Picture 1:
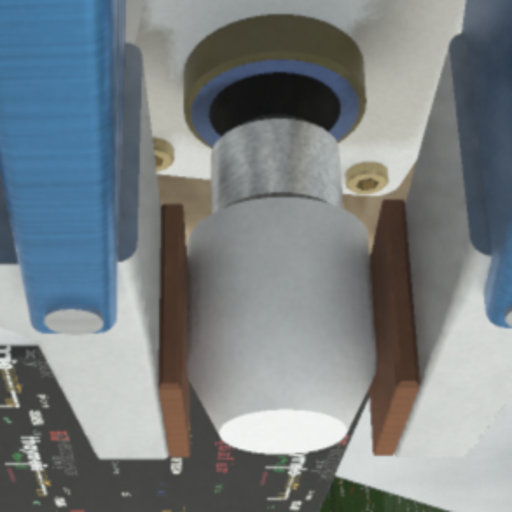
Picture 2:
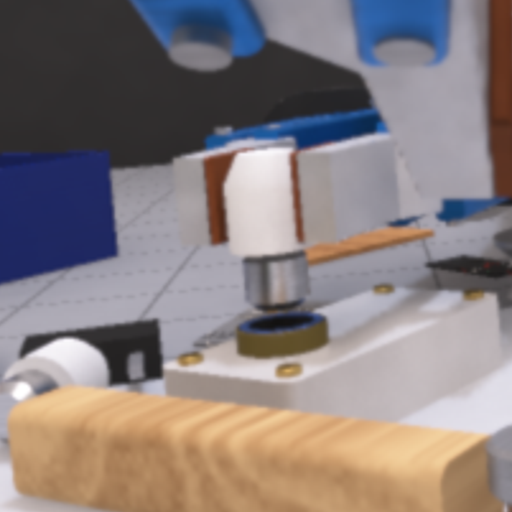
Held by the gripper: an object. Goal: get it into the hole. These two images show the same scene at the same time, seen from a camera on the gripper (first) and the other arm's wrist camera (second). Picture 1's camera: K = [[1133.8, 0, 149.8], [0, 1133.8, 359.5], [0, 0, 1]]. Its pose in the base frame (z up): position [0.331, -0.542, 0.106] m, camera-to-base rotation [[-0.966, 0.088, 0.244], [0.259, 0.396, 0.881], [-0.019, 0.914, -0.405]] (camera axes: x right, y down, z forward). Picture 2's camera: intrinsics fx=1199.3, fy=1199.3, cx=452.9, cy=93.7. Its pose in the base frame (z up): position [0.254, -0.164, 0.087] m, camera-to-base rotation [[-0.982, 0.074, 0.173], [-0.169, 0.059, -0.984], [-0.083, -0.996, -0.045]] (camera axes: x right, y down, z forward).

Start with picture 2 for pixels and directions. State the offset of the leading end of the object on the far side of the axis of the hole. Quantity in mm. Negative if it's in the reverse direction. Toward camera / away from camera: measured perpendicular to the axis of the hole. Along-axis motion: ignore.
0.0

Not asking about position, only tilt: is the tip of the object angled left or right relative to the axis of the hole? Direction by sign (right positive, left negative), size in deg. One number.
0
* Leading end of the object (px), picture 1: (274, 141)
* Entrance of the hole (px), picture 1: (274, 113)
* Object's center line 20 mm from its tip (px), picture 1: (278, 292)
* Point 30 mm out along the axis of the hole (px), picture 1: (281, 342)
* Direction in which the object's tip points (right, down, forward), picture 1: [0.02, -0.91, 0.40]
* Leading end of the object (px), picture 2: (279, 306)
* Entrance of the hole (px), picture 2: (281, 322)
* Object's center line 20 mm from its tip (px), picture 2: (271, 221)
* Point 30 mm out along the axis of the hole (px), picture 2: (269, 195)
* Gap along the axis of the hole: 3.9 mm
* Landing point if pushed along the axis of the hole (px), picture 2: (280, 322)
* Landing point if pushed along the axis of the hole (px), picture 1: (273, 113)

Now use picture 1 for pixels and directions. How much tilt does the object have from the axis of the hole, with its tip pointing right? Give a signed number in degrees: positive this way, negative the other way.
0
